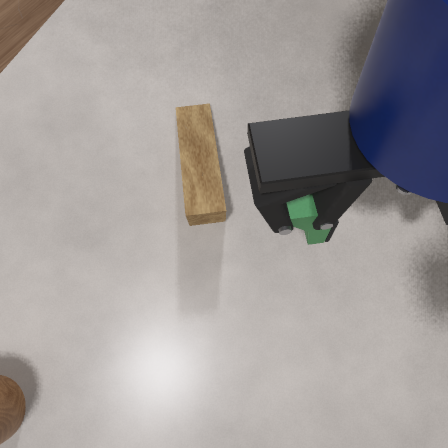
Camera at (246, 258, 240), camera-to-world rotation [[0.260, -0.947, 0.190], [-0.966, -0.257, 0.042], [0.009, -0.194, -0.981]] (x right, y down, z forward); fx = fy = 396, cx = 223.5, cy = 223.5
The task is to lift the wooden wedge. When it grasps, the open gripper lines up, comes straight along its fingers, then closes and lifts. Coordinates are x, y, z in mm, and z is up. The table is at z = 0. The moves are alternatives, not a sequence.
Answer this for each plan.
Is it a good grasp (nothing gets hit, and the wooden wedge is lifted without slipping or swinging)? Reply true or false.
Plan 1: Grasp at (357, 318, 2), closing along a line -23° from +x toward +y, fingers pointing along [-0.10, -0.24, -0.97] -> false
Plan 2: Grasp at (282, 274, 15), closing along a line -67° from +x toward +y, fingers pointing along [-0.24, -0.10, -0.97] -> true
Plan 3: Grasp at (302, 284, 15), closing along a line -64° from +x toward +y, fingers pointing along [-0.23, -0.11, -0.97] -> true
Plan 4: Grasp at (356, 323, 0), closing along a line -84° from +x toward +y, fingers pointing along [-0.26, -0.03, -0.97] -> false
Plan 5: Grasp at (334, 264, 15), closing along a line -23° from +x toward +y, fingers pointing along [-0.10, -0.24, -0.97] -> false
